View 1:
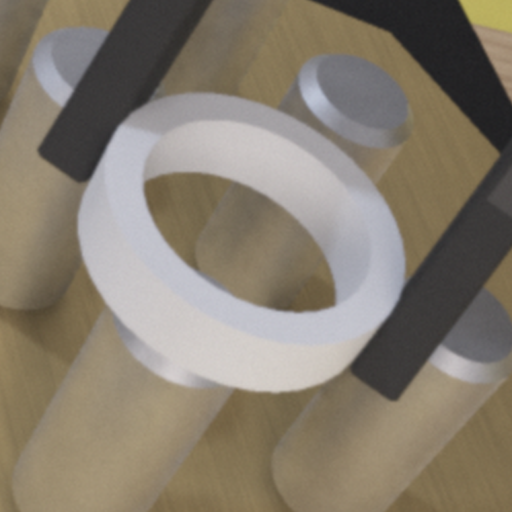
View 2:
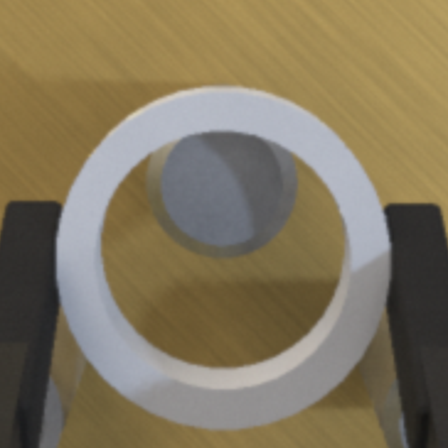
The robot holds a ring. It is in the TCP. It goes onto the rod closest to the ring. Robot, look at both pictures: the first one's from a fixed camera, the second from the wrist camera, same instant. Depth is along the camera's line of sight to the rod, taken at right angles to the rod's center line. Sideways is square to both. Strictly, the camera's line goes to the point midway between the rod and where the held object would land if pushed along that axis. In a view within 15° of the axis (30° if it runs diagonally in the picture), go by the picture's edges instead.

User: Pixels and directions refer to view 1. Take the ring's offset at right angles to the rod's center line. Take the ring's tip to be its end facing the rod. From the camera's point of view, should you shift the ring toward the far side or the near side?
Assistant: The near side

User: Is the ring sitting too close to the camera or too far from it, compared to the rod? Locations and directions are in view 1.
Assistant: Too far

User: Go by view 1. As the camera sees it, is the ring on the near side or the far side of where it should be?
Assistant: the far side
